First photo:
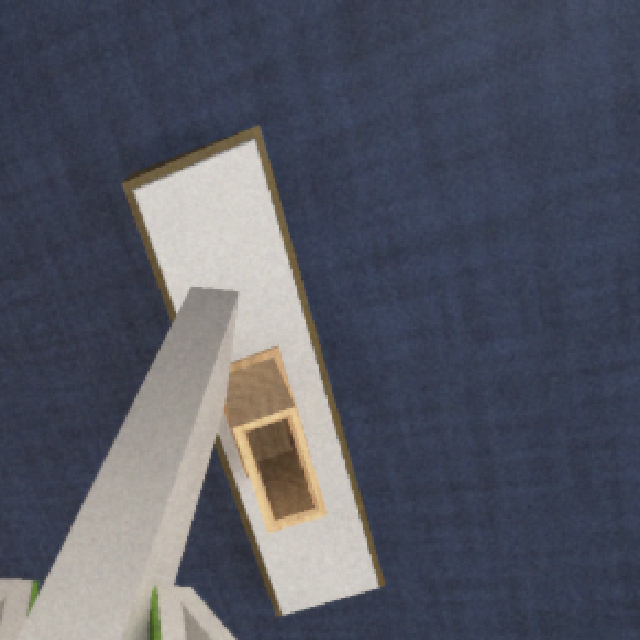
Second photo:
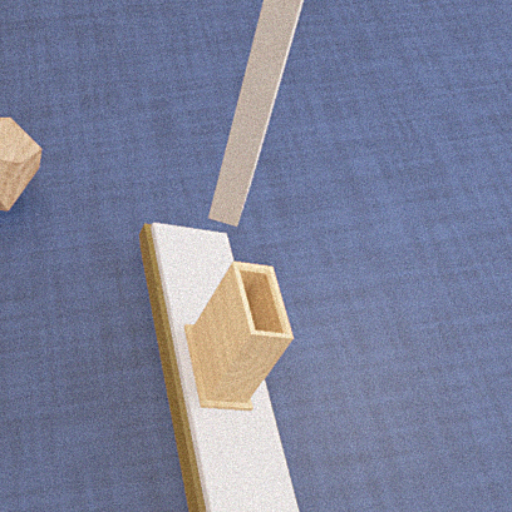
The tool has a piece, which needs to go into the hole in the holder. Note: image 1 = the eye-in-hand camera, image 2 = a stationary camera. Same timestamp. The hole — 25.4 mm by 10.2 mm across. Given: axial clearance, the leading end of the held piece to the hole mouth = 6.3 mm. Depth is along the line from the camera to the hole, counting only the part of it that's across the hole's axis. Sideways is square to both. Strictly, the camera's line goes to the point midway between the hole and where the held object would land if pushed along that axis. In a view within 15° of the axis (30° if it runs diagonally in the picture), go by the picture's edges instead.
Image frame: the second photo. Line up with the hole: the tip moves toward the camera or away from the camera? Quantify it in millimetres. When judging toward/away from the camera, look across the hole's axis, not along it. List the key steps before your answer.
The second photo: tip at (230, 200), hole at (262, 299)
The first photo: tip at (209, 344), hole at (281, 472)
Let g be the gap along the axis, d the offset away from the second photo's camera, and s the offset to the right in the second photo
s ≈ -26.3 mm
In the second photo it looks 22.3 mm out along the axis: 0.75 g + 0.66 d + 0.03 s = 22.3
In the first photo it looks -30.9 mm out along the axis: 0.46 g - 0.73 d + 0.5 s = -30.9
Solving: g = 6.0 mm, d = 28.1 mm
Answer: toward, 28.1 mm

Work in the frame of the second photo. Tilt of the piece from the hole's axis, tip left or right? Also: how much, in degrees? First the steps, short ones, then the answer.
Tip at (230, 200)
50 mm back along its center line: (260, 86)
If it were straight, that would be at (293, 90)
The difference has a component of 28.6 px left
At about 3.22 px/mm, that's 28.6 / 3.22 = 8.9 mm
Its tail end leans asin(8.9 / 50) = 10° that way, so its tip points right
Answer: right, 10°

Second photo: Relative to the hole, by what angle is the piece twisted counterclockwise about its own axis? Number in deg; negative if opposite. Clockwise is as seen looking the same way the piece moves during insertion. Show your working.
Across its tip, its midline runs from (219, 196) to (240, 203)
Matched to the hole, that would run from (219, 200) to (240, 200)
So it's rolled about 24° clockwise
Answer: -24

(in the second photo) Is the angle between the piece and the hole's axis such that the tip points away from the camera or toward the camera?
away

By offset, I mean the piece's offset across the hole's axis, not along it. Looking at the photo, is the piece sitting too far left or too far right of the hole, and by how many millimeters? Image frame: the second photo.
Too far left, 26.3 mm

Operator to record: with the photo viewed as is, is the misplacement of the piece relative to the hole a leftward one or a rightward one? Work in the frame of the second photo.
Leftward
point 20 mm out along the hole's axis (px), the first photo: (294, 512)
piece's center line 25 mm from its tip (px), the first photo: (191, 394)
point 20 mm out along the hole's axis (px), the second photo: (288, 259)
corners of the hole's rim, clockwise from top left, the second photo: (240, 267), (267, 271), (284, 331), (256, 328)
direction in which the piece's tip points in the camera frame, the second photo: [-0.19, 0.68, 0.71]
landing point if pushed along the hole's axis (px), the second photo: (223, 212)
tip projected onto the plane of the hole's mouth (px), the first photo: (207, 336)

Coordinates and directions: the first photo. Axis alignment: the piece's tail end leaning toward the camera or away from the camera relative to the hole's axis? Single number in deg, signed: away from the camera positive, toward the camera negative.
1

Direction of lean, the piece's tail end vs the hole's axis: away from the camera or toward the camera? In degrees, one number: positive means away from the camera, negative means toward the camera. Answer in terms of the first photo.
1

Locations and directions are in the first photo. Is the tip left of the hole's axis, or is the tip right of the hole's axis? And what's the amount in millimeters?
left, 7.3 mm

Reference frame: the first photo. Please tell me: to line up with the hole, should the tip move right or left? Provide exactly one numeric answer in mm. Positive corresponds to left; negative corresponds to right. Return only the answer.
-7.3

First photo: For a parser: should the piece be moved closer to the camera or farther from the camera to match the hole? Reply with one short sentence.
It should be moved farther from the camera.

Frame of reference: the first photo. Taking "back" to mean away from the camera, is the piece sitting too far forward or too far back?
too far forward
